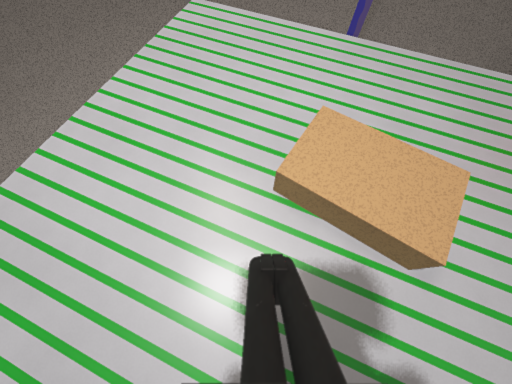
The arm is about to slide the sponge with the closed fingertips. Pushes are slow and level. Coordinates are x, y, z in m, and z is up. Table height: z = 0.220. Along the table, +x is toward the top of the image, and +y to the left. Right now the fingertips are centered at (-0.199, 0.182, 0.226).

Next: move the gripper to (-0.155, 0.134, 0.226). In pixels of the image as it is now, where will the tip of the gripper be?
(338, 202)

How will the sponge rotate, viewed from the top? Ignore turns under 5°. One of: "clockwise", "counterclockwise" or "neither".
neither
